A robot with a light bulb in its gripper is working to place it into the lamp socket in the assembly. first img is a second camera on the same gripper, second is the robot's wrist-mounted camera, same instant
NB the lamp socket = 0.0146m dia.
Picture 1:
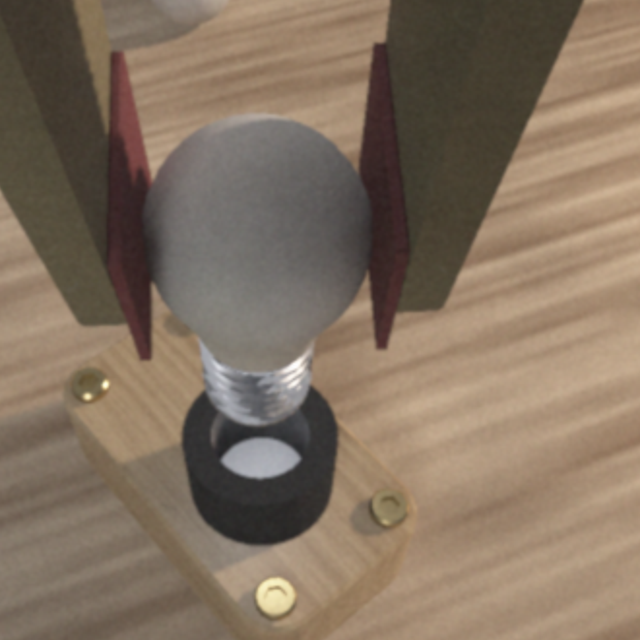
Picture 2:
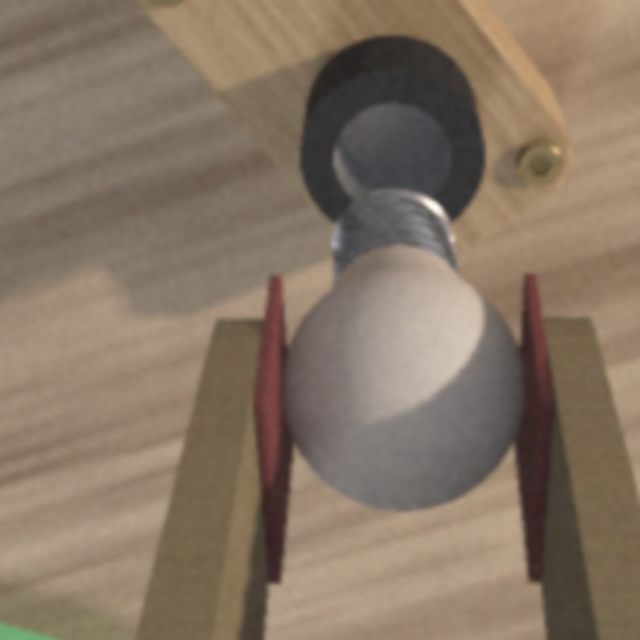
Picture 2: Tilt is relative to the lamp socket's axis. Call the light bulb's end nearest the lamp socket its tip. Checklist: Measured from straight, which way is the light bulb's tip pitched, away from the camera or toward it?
The tip is pitched 3.7° toward the camera.
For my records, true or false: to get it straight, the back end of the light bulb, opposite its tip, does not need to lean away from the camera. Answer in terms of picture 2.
True
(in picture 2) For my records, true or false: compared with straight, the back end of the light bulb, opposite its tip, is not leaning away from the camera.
False
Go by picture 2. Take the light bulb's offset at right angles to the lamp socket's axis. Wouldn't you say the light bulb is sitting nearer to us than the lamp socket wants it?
No
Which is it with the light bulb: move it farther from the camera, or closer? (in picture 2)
Move it closer to the camera, 2.6 mm.
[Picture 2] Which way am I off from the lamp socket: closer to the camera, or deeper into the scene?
Deeper into the scene.
